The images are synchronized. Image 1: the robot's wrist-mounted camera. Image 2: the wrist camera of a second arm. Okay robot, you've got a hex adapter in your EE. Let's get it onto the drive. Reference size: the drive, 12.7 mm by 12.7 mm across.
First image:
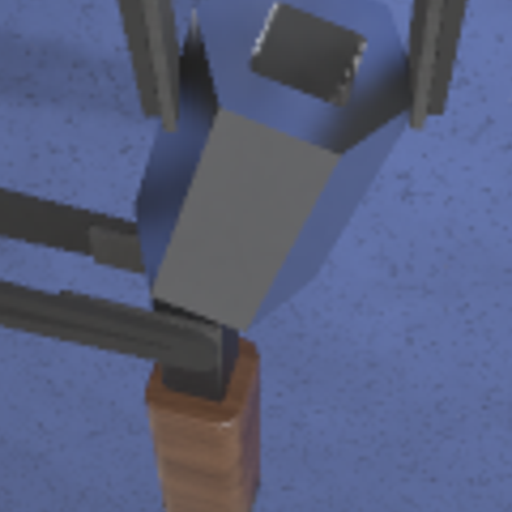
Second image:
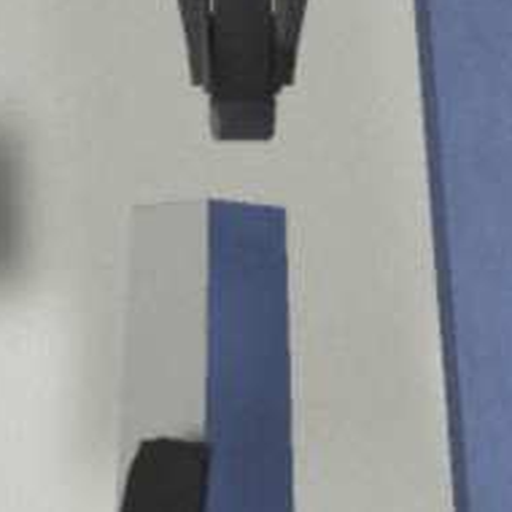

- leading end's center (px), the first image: (224, 243)

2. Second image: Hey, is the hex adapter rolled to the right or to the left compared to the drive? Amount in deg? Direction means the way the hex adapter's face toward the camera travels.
1 degree right
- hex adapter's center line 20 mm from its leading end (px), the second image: (208, 330)
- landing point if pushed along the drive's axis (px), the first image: (226, 288)

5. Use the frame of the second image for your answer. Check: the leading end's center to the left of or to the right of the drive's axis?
left

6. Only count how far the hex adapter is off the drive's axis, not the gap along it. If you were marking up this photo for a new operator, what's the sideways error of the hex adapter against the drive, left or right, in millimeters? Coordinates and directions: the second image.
Left, 5.7 mm
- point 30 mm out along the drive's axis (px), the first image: (182, 141)

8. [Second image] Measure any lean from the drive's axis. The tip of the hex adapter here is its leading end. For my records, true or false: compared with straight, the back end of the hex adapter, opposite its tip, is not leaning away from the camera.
False

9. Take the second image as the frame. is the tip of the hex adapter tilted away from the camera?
no
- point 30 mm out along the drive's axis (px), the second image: (242, 287)
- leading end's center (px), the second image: (210, 214)
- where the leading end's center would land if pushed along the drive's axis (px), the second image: (212, 150)
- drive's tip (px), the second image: (242, 129)
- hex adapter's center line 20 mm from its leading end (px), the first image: (253, 177)
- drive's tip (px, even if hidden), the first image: (191, 249)

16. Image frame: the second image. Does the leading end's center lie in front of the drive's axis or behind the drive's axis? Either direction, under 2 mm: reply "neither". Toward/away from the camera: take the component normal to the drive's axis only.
behind
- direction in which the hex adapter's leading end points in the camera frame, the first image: [-0.27, 0.60, 0.76]
